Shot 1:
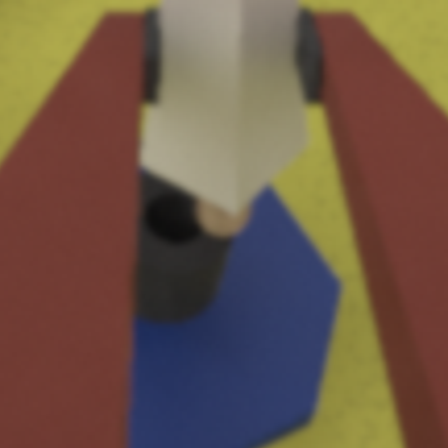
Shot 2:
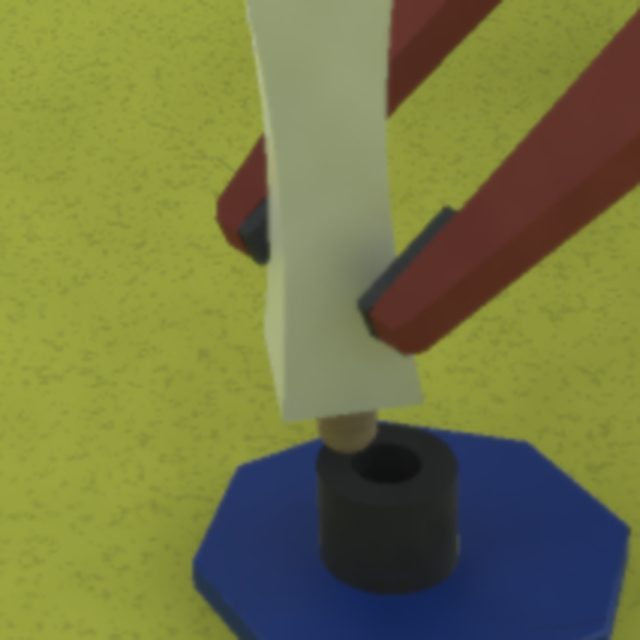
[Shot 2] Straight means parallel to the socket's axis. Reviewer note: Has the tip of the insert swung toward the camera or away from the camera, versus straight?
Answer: The tip has swung 12° away from the camera.
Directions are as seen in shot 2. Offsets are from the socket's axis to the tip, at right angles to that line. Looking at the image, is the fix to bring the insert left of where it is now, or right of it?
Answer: The fix is to bring it right.
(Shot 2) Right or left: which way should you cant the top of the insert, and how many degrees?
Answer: Right, 2 degrees
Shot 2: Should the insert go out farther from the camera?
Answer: No
